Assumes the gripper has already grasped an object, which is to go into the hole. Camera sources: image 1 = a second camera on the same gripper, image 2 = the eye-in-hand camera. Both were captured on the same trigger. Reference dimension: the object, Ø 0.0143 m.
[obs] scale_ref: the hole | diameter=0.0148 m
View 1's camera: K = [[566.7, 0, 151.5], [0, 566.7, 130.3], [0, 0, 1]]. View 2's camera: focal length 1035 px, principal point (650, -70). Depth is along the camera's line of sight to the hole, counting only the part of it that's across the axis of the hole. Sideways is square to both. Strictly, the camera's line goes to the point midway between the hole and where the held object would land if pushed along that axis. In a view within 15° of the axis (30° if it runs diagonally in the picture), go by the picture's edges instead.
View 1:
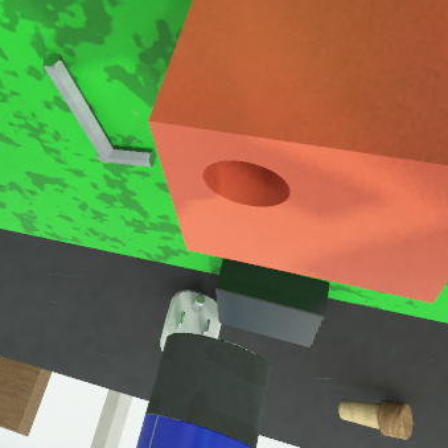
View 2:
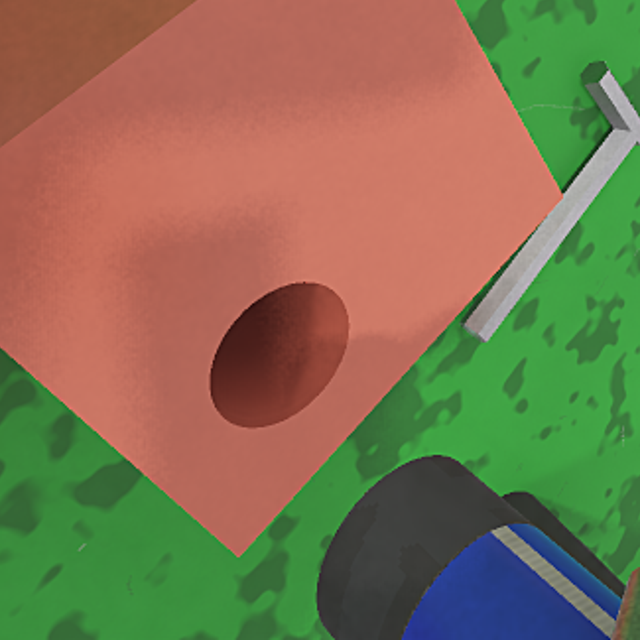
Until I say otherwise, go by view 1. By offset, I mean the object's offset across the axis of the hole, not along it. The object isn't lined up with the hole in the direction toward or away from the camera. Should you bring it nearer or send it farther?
Farther
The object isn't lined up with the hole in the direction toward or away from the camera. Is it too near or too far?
Too near
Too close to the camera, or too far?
Too close.
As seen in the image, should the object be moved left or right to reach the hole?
Left
